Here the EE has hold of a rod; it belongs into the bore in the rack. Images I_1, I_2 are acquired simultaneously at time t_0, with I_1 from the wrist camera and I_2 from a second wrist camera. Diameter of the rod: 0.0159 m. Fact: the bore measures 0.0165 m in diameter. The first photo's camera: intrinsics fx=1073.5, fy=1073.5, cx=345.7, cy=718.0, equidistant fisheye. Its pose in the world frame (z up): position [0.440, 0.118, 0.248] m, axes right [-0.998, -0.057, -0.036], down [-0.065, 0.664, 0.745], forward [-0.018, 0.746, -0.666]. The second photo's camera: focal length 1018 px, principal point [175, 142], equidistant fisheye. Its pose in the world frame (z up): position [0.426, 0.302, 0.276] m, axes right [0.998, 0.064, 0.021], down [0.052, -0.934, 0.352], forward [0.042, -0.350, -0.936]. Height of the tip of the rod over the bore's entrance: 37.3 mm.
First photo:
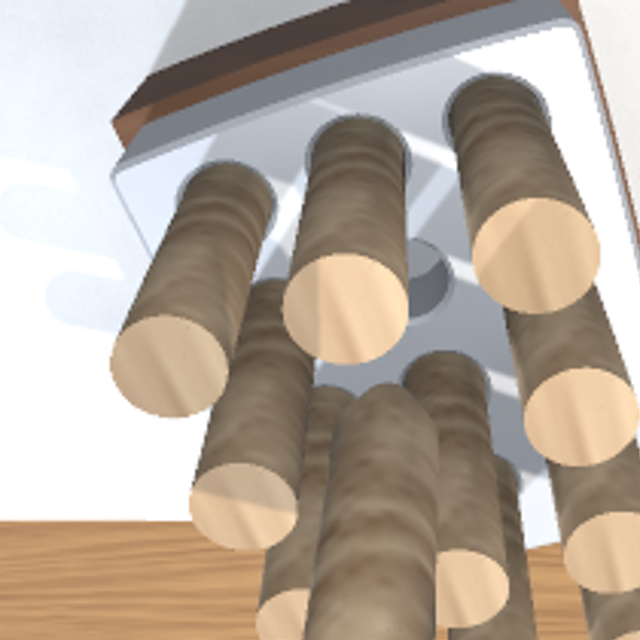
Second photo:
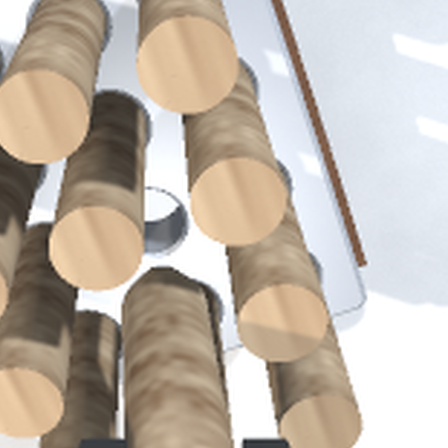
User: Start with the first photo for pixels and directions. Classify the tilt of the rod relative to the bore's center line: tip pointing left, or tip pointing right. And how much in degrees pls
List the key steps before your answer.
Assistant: Tip at [388, 406]
30 mm back along its center line: [378, 524]
If it were straight, that would be at [386, 521]
The difference has a component of 8.2 px left
At about 7.38 px/mm, that's 8.2 / 7.38 = 1.1 mm
Its back end leans asin(1.1 / 30) = 2° that way, so its tip points right
Final answer: 2° right
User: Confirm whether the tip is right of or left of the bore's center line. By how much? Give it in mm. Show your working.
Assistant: Tip at [388, 406], bore at [404, 282]
Gap along the axis ≈ 37.3 mm
Pushed straight in, it lands at [389, 303]
Its miss has a component of 15.2 px left
Scale that way ≈ 5.44 px/mm
Offset = 15.2 / 5.44 = 2.8 mm
Final answer: 2.8 mm left
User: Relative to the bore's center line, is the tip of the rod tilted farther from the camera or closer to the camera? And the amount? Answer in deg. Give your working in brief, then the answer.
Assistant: Tip at [388, 406]
30 mm back along its center line: [378, 524]
If it were straight, that would be at [386, 521]
The difference has a component of 2.6 px farther from the camera
At about 5.81 px/mm, that's 2.6 / 5.81 = 0.4 mm
Its back end leans asin(0.4 / 30) = 1° that way, so its tip points closer to the camera
Final answer: 1° closer
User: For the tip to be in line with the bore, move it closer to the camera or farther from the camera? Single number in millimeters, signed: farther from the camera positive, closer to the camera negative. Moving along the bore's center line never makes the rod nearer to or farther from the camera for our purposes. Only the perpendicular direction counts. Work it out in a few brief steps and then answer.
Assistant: The first photo: tip at [388, 406], bore at [404, 282]
The second photo: tip at [162, 284], bore at [148, 224]
Let g be the gap along the axis, d the offset away from the first photo's camera, and s the offset to the right in the first photo
s ≈ -2.8 mm
In the first photo it looks 19.6 mm out along the axis: 0.42 g + 0.91 d + 0.01 s = 19.6
In the second photo it looks 11.8 mm out along the axis: 0.43 g - 0.9 d + 0.04 s = 11.8
Solving: g = 37.1 mm, d = 4.5 mm
Final answer: -4.5
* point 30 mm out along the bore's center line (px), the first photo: [405, 360]
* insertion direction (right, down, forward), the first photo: [0.04, -0.74, 0.67]
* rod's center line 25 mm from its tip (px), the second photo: [168, 351]
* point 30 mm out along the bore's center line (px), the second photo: [148, 287]
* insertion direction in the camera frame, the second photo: [-0.02, -0.35, 0.94]
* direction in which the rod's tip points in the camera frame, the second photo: [-0.06, -0.34, 0.94]
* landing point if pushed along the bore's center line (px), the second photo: [160, 206]
